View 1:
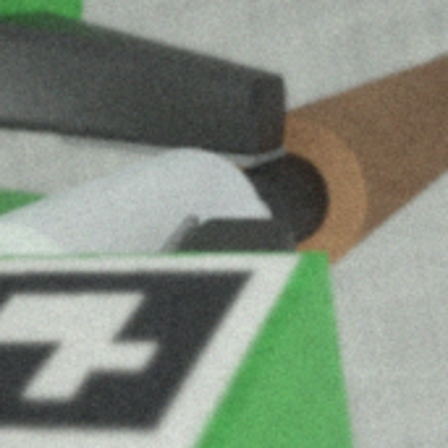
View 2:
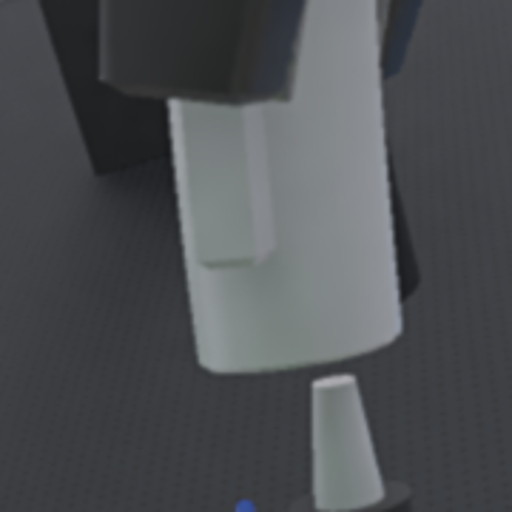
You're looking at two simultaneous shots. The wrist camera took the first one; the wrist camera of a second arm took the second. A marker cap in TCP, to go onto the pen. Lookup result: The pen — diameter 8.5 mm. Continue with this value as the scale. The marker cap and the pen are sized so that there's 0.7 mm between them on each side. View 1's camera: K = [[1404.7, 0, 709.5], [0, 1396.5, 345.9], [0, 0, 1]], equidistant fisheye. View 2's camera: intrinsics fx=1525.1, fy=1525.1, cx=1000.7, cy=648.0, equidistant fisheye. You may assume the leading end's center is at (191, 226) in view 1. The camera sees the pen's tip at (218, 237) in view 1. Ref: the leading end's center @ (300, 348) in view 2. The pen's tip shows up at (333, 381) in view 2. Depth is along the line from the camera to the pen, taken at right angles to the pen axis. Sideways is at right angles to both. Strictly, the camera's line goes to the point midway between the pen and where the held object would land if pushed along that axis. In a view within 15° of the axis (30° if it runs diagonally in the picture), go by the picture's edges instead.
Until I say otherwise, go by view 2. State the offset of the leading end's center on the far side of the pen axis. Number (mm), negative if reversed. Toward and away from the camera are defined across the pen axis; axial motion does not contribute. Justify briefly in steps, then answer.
View 2: leading end at (300, 348), pen at (333, 381)
View 1: leading end at (191, 226), pen at (218, 237)
Let g be the gap along the axis, d the offset away from view 2's camera, and s the offset to the right in view 2
s ≈ -1.7 mm
In view 2 it looks 2.2 mm out along the axis: 0.98 g + 0.2 d = 2.2
In view 1 it looks 1.4 mm out along the axis: 0.38 g - 0.91 d + 0.13 s = 1.4
Solving: g = 2.4 mm, d = -0.8 mm
So: -0.8
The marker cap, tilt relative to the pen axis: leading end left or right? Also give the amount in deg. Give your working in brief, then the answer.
Leading end at (300, 348)
10 mm back along its center line: (282, 176)
If it were straight, that would be at (282, 176)
The difference has a component of 0.0 px left
At about 17.37 px/mm, that's 0.0 / 17.37 = 0.0 mm
Its tail end leans asin(0.0 / 10) = 0° that way
So: 0°
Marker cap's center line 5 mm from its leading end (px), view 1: (168, 239)
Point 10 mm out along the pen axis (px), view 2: (314, 212)
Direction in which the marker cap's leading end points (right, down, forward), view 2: [0.01, 0.92, 0.40]
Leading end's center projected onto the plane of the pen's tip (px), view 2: (306, 388)
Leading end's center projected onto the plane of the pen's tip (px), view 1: (202, 221)
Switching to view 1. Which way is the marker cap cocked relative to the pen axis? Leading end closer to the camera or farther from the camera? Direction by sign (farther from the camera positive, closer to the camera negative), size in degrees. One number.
0
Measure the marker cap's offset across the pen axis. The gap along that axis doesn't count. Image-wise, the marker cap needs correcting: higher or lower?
Lower
